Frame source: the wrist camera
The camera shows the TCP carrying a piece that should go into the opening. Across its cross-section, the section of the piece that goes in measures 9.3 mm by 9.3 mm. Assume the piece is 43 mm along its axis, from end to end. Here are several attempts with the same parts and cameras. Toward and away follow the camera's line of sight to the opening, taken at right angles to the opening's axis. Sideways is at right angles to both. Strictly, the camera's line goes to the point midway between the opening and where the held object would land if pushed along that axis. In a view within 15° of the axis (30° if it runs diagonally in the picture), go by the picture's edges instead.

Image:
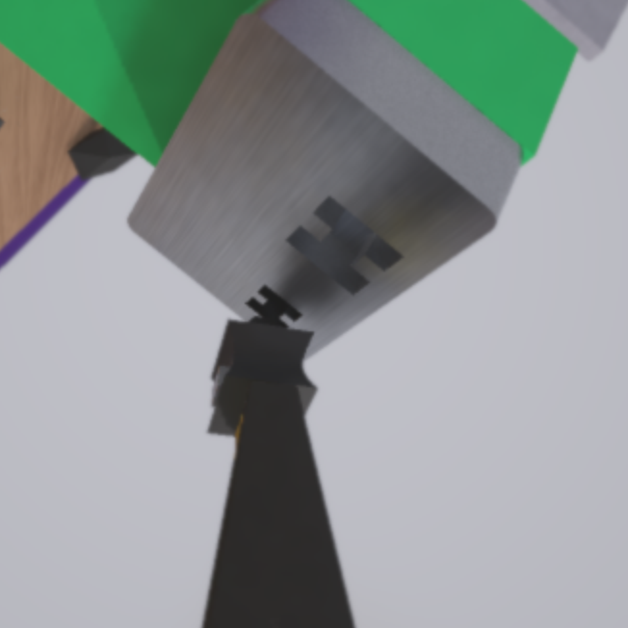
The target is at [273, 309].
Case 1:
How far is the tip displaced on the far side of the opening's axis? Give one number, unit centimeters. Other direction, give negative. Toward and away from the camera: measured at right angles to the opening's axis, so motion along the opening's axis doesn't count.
0.1
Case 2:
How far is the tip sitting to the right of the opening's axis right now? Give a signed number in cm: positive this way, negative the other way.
-0.1
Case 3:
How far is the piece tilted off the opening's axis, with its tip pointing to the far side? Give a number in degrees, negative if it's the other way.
13
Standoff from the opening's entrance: 0.4 cm

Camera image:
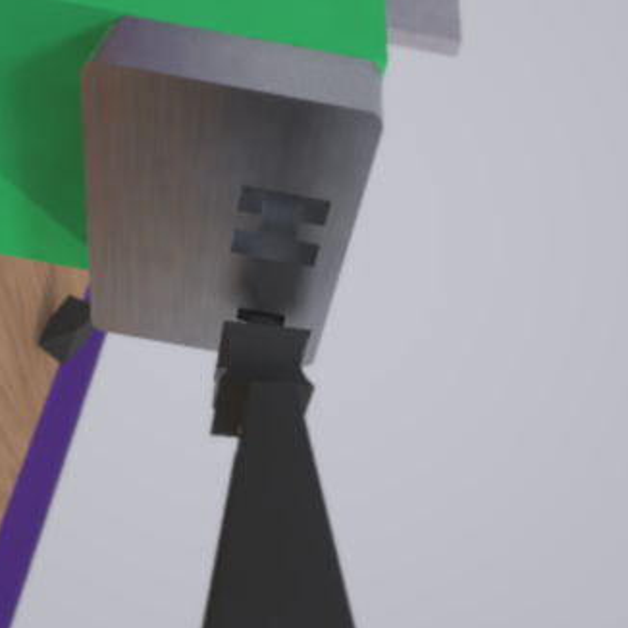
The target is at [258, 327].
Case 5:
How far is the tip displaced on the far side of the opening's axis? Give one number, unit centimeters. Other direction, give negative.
-0.3
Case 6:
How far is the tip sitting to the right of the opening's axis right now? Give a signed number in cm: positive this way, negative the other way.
0.0
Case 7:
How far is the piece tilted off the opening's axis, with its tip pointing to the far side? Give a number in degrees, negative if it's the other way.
-1
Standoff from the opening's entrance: 0.1 cm

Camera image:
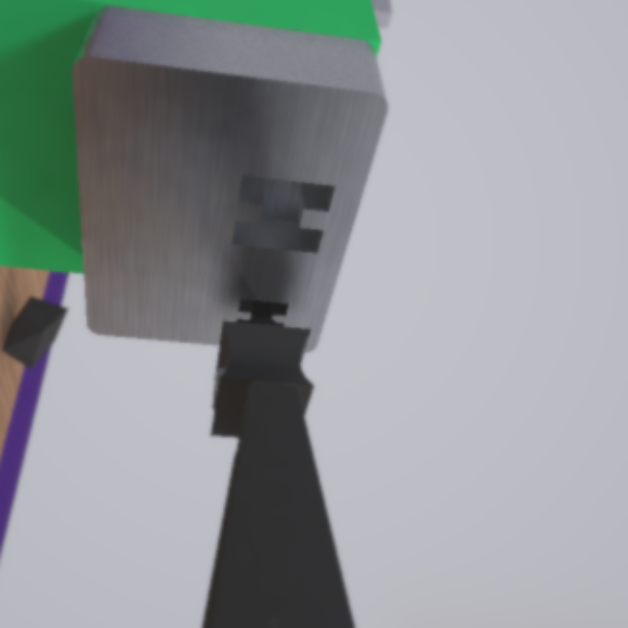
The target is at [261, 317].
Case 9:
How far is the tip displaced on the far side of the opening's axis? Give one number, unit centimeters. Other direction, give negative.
0.0
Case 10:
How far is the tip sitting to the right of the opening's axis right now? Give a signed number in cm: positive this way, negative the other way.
0.0
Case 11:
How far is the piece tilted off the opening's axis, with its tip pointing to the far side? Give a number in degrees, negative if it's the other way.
0
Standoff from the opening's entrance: 0.1 cm

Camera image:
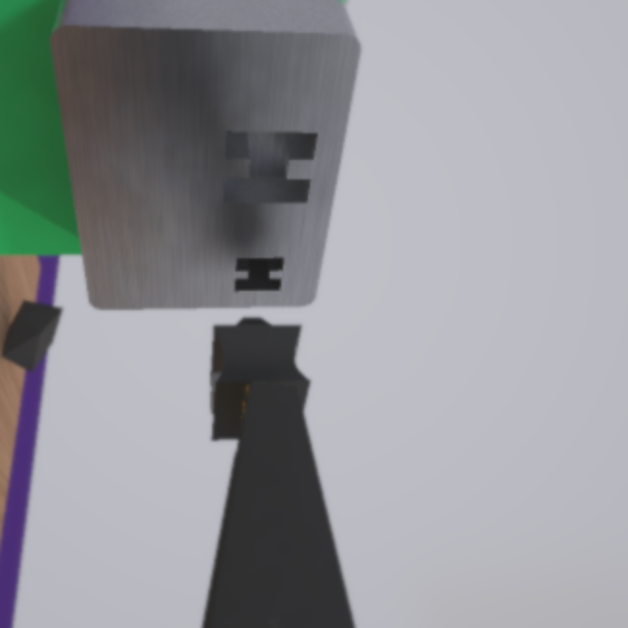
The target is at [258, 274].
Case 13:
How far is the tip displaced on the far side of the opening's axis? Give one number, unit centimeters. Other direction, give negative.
0.4
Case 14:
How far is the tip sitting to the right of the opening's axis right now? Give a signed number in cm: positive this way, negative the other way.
-0.3
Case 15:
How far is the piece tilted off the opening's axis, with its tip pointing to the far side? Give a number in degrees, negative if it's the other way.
0
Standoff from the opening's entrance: 1.0 cm

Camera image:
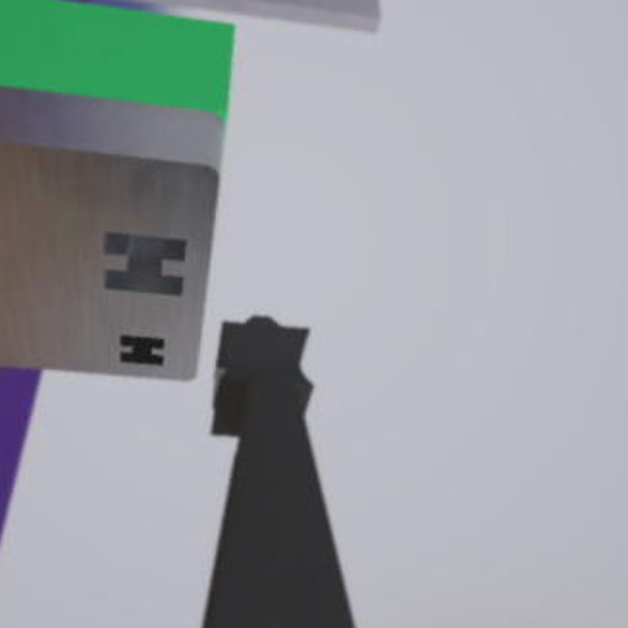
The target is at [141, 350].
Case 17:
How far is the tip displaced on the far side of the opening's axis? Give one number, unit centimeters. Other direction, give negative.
-2.3
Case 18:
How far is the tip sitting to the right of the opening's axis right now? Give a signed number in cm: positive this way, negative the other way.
2.6
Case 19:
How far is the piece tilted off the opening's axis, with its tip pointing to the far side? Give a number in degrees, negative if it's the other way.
-1
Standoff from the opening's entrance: 0.7 cm

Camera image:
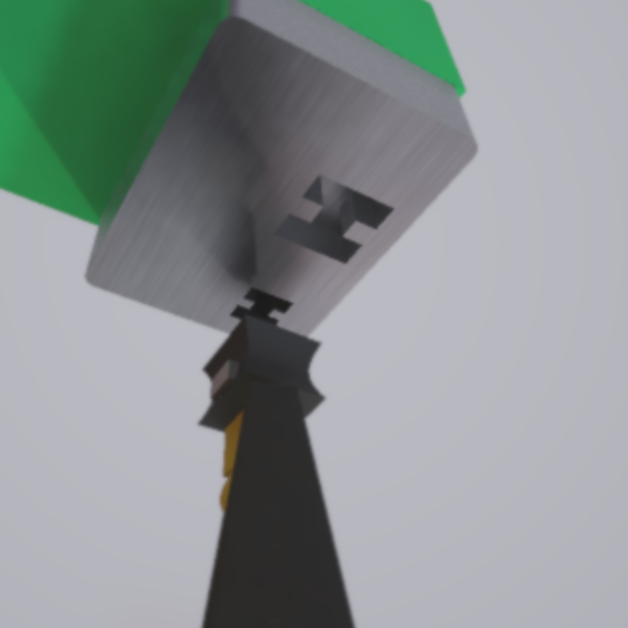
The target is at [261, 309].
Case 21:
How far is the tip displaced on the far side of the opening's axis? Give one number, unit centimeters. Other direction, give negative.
0.0
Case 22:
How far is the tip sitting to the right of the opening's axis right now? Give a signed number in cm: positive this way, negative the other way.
0.0
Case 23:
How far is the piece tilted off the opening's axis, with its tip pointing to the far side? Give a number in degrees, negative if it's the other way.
0
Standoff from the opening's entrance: 0.4 cm

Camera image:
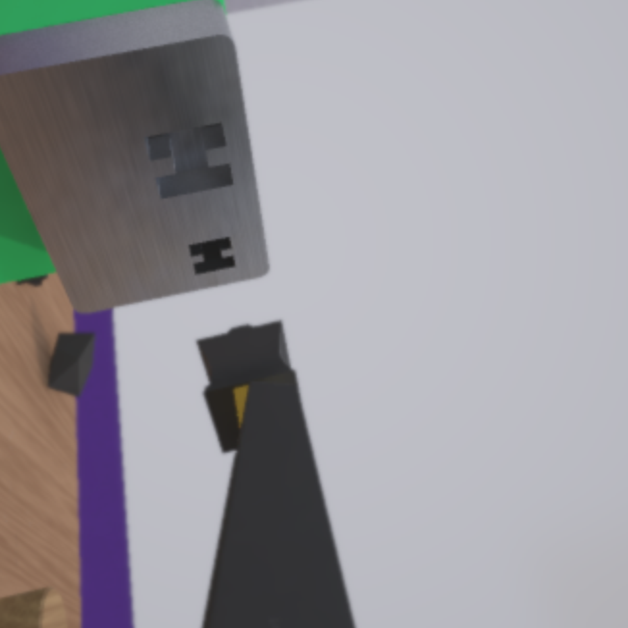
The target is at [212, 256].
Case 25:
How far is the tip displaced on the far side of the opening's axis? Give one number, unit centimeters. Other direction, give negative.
-0.3
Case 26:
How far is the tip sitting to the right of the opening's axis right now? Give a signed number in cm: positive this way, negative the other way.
0.3
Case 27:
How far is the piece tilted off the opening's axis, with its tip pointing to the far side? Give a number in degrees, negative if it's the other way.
3
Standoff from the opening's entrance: 2.9 cm

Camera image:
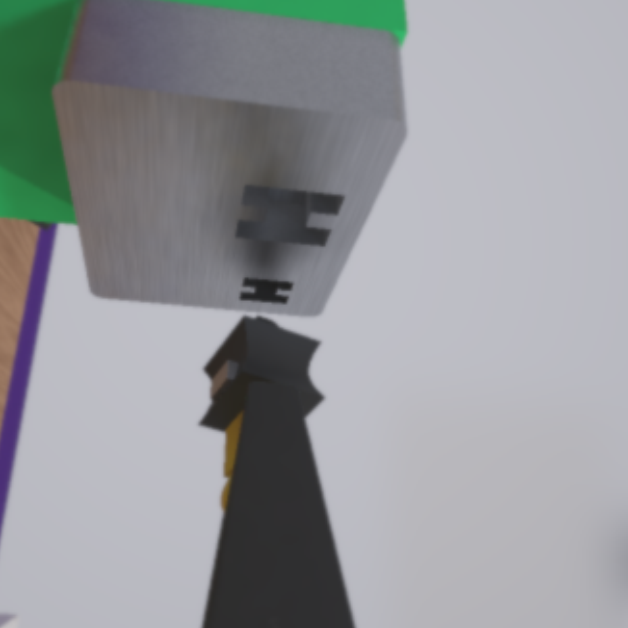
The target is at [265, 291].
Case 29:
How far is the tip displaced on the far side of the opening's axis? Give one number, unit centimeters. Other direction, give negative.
0.5
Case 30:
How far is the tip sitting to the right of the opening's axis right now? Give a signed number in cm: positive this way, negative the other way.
-0.1
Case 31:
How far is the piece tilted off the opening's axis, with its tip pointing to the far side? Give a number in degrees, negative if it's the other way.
16
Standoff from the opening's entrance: 0.5 cm
